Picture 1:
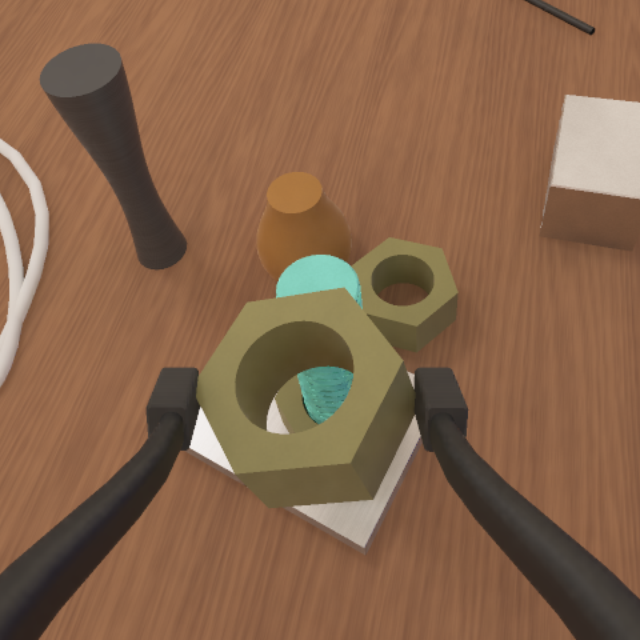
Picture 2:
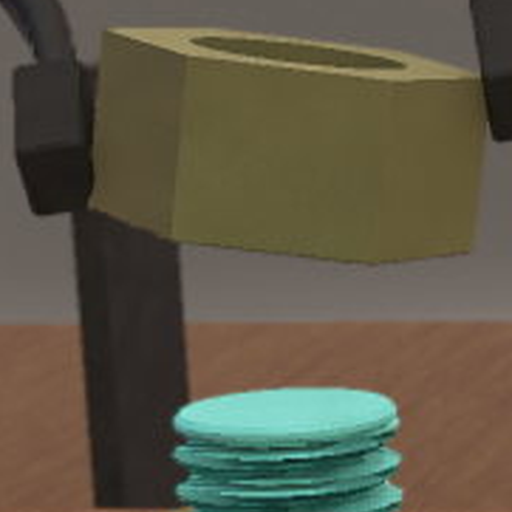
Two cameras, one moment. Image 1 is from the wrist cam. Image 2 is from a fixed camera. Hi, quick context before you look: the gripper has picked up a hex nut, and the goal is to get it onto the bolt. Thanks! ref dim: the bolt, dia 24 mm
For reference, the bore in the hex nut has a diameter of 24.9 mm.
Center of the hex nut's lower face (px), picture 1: (319, 416)
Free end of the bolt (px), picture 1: (317, 286)
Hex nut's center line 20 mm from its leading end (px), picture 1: (293, 375)
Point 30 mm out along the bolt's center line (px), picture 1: (304, 216)
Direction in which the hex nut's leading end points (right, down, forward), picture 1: [0.29, 0.60, 0.75]
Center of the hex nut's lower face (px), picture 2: (281, 230)
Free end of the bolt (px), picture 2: (284, 407)
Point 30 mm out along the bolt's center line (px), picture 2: (265, 116)
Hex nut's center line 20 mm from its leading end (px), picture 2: (298, 56)
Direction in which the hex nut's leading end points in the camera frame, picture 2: [-0.13, 0.96, 0.24]
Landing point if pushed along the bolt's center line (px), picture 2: (288, 340)
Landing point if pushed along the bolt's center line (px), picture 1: (325, 439)

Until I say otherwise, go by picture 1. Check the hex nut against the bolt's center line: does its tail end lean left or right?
Left

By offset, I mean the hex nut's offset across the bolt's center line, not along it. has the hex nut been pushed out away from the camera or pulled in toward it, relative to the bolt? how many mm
pulled in toward the camera, 43.4 mm

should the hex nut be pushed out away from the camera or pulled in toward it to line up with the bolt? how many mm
pushed out away from the camera, 43.4 mm

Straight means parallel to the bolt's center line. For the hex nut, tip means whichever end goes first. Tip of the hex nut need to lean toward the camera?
No

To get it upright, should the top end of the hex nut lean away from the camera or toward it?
toward

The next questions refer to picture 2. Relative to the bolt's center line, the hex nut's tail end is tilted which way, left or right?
Right

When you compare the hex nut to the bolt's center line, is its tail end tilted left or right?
Right
